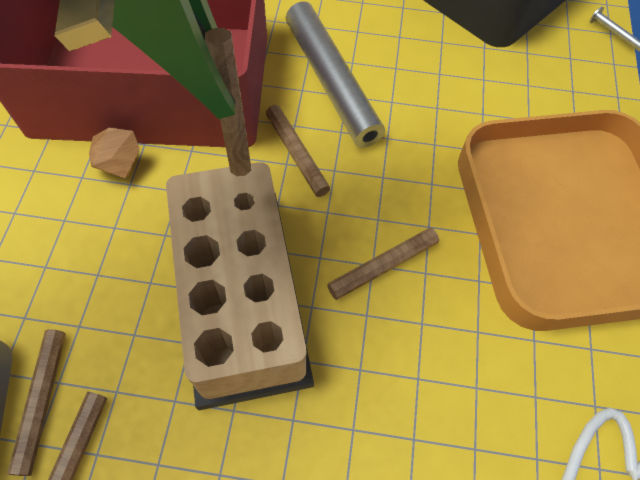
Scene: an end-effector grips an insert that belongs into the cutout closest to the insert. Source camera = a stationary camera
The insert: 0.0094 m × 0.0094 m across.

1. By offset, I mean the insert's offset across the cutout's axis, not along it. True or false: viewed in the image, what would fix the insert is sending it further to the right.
False

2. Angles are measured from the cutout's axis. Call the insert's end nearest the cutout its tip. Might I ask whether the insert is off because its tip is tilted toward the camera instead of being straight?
Yes

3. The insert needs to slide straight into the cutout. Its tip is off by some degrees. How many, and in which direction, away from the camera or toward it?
10 degrees, toward the camera.
